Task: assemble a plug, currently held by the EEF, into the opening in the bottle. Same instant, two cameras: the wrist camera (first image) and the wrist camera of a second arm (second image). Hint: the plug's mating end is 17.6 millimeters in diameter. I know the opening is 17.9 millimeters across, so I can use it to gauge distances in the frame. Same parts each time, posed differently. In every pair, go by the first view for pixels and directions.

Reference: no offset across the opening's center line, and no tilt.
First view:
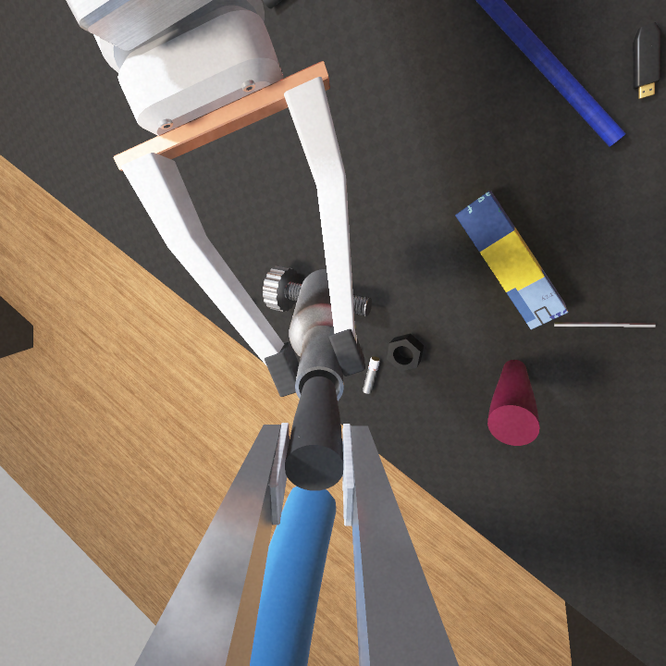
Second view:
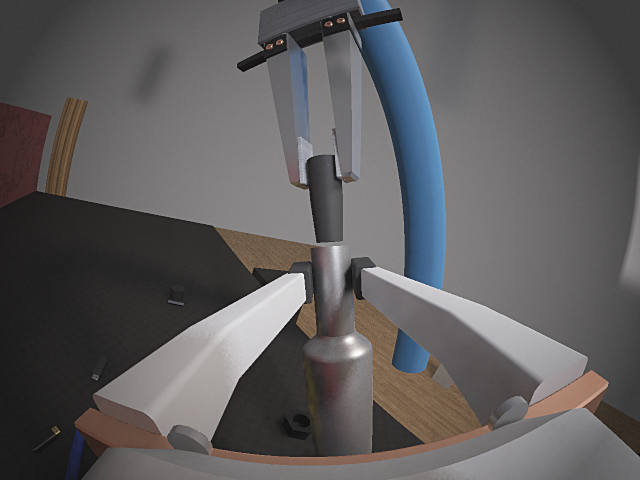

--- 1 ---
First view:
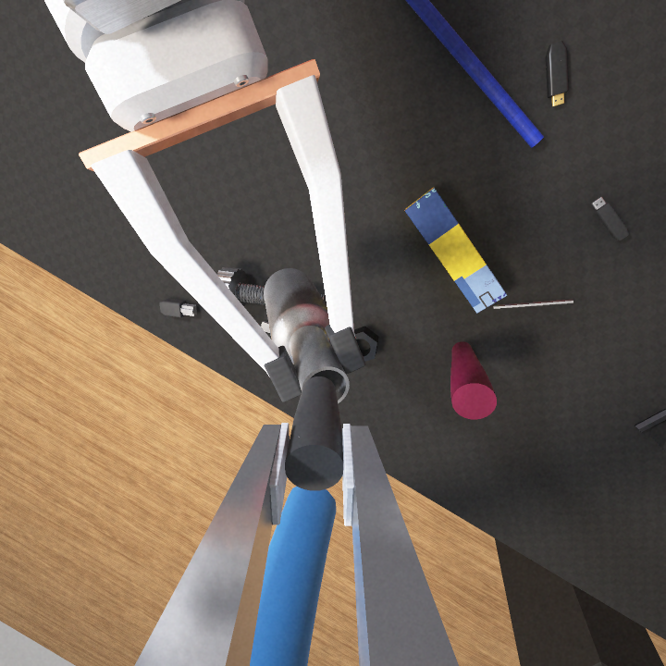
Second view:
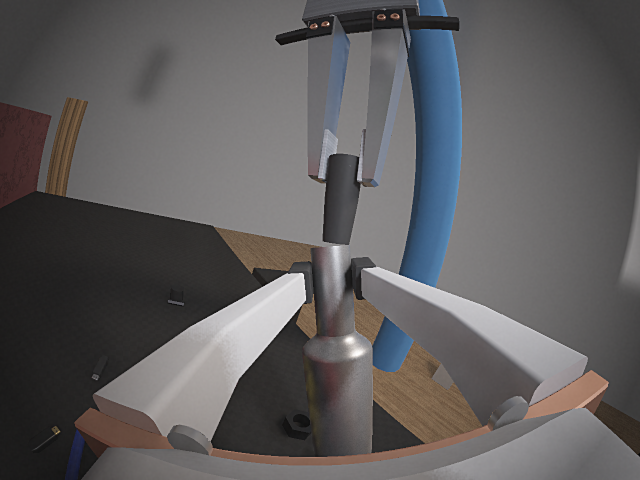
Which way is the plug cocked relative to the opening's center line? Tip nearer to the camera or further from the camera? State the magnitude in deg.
4° further
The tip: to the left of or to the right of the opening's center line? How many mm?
3 mm left
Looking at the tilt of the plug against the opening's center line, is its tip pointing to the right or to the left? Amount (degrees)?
12° right
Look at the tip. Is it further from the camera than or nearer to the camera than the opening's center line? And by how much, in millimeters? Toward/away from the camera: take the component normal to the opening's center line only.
1 mm nearer

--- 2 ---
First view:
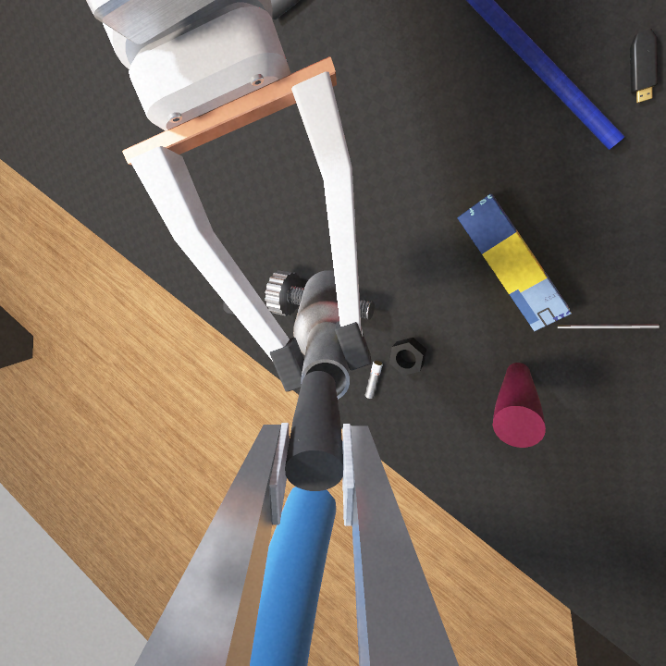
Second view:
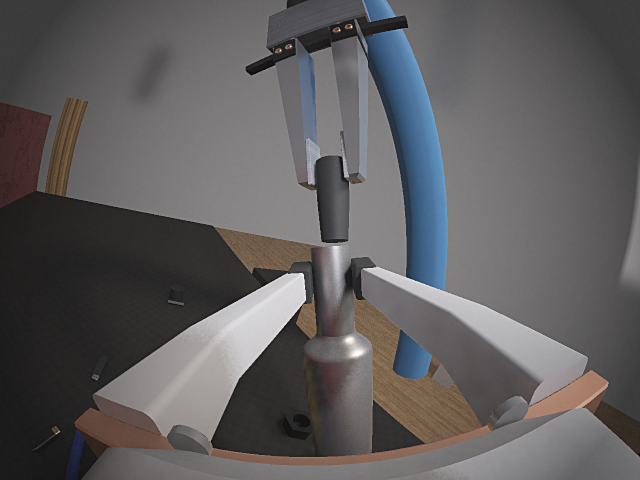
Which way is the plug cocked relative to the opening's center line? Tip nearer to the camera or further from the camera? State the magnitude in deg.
8° nearer
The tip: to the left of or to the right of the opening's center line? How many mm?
3 mm left
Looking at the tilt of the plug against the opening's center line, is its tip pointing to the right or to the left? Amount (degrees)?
1° left
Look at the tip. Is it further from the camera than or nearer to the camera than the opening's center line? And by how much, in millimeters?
0 mm

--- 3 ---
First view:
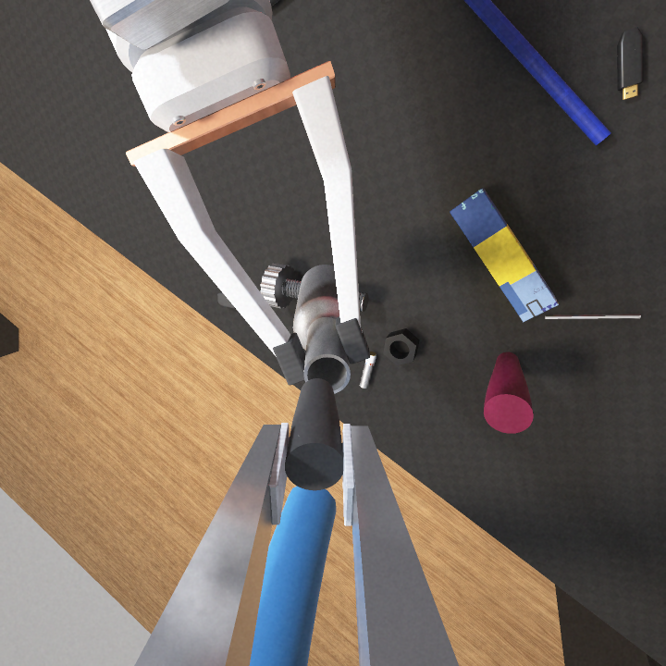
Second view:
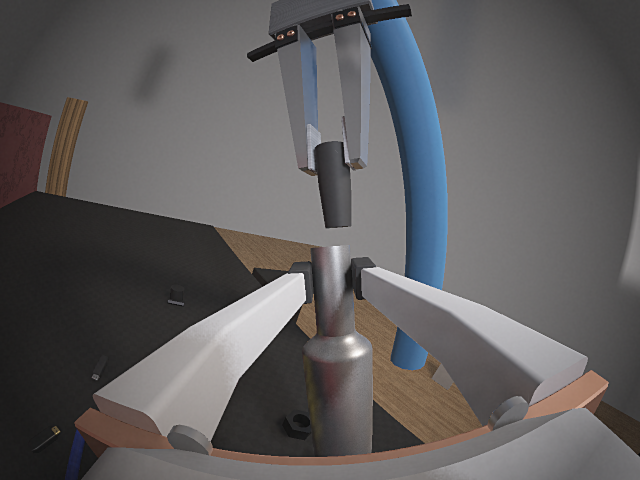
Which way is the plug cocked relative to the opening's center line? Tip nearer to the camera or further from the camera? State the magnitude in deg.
2° further
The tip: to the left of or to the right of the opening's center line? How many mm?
4 mm left
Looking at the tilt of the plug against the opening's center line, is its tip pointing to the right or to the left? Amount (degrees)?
0°
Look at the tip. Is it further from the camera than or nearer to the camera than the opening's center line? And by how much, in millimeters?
3 mm further

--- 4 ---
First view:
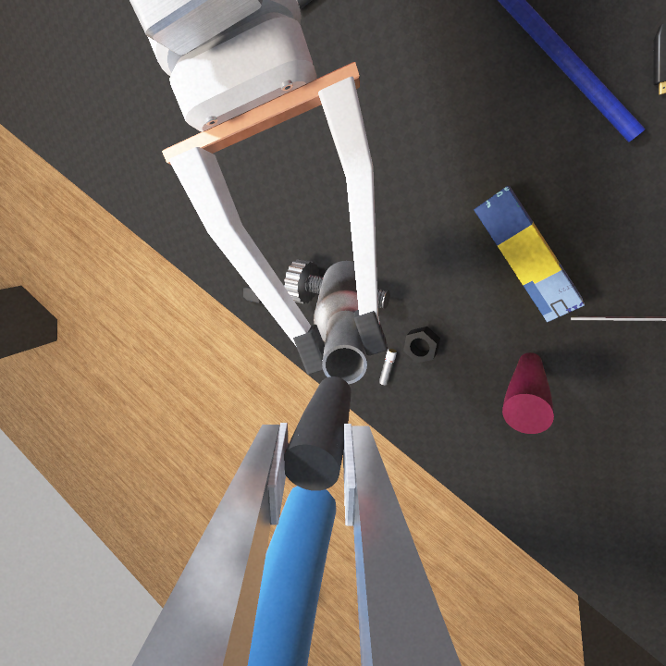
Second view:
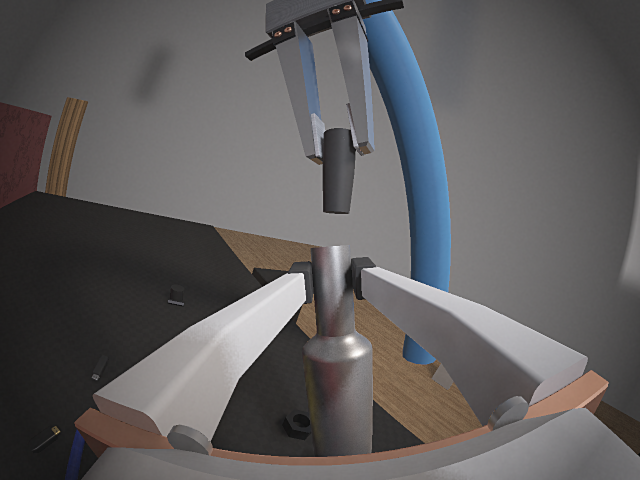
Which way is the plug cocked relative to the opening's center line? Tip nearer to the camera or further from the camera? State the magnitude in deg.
1° nearer
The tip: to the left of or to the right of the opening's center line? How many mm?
4 mm left
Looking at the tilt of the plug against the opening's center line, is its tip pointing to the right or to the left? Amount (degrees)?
8° right
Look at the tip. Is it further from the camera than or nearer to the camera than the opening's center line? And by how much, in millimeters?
3 mm further

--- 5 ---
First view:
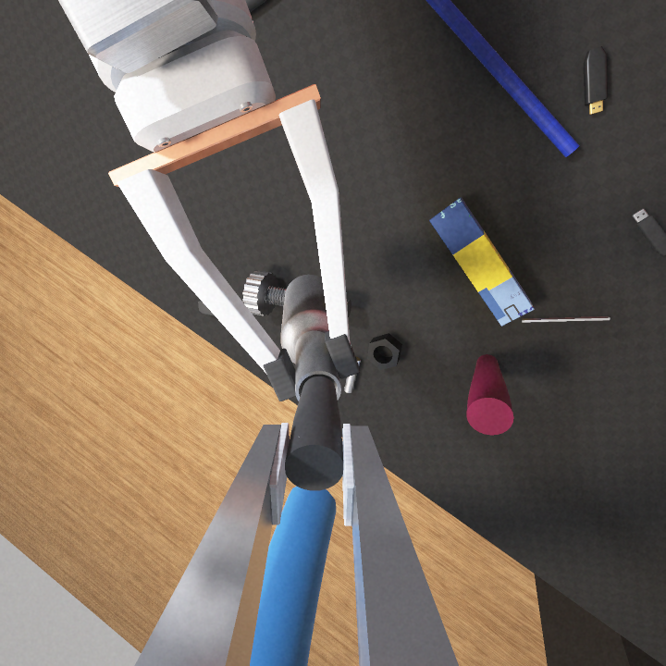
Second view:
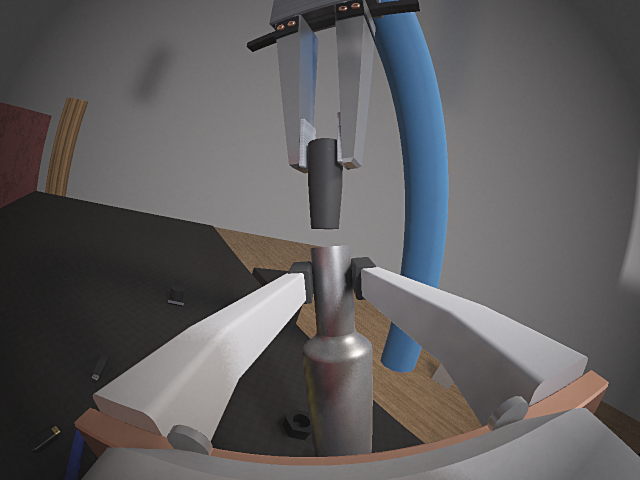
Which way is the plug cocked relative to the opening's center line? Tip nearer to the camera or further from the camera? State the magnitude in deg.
0°
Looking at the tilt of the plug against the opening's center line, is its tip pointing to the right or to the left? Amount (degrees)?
5° right
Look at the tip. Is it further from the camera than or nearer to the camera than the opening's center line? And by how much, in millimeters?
6 mm nearer
